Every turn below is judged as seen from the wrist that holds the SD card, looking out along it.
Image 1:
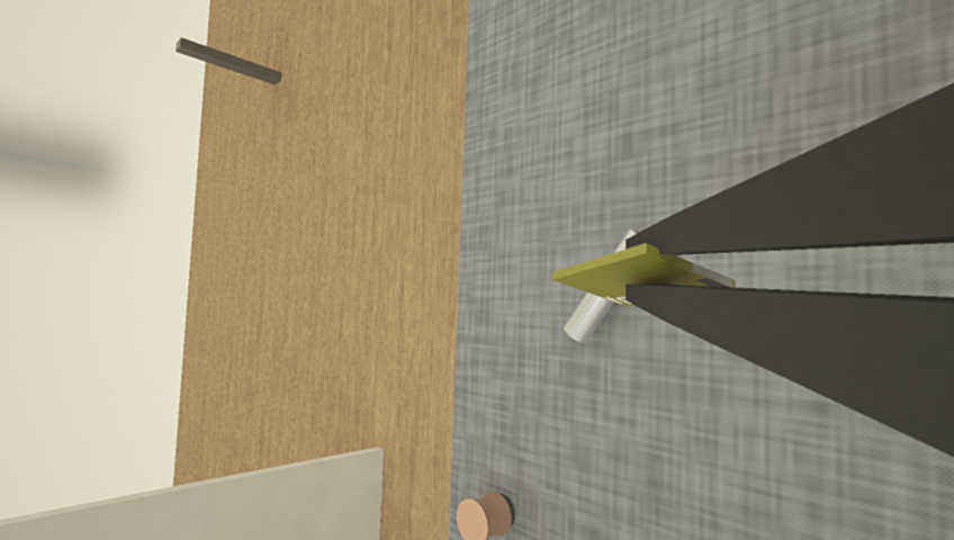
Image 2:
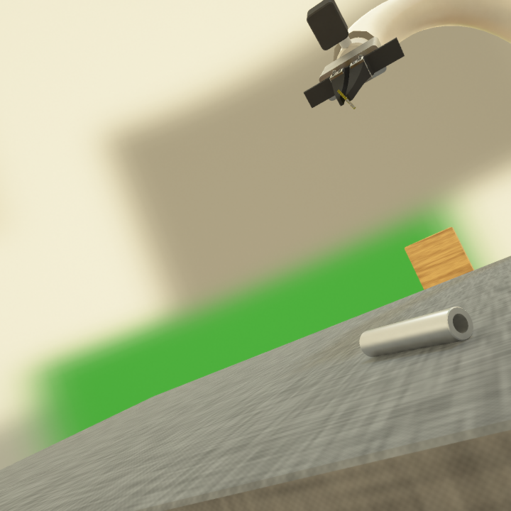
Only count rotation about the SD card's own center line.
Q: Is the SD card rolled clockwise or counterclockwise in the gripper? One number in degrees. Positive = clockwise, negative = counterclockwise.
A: 18
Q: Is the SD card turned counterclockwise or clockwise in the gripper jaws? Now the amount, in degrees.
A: Clockwise, 18°
